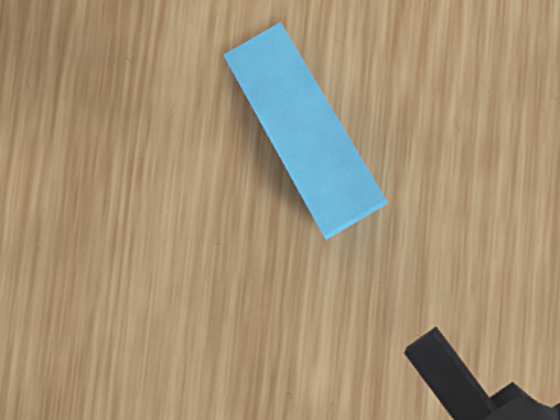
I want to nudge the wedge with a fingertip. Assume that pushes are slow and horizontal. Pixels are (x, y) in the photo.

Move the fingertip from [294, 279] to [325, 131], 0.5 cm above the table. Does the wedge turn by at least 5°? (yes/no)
yes
